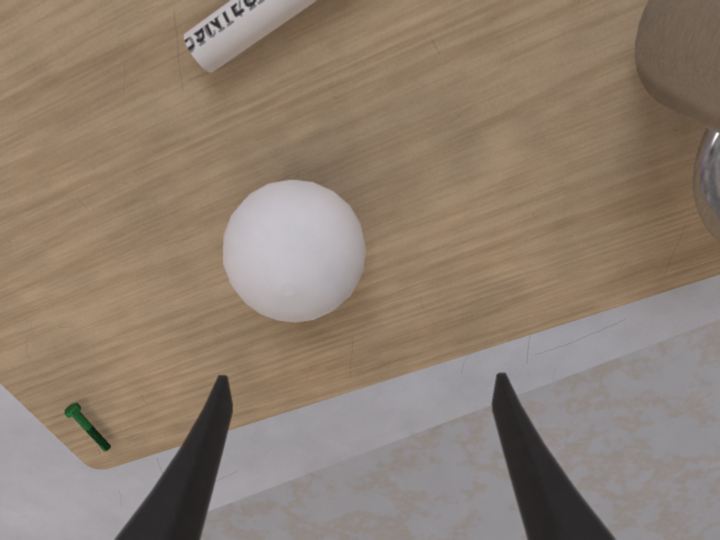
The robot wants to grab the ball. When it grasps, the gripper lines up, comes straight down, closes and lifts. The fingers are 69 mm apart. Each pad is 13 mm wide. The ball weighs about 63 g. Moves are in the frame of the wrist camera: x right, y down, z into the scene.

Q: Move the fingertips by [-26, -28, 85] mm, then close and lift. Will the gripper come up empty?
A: No.

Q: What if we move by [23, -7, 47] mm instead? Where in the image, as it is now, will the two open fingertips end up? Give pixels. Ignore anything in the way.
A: [329, 340] and [525, 338]

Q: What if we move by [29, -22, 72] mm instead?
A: [347, 293] and [520, 291]

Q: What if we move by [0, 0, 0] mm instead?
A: [230, 391] and [493, 388]

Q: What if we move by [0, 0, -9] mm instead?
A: [221, 399] and [503, 397]

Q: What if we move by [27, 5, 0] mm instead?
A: [332, 408] and [595, 406]

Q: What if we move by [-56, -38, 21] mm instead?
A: [62, 247] and [289, 245]

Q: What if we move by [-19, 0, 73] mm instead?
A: [228, 349] and [401, 347]
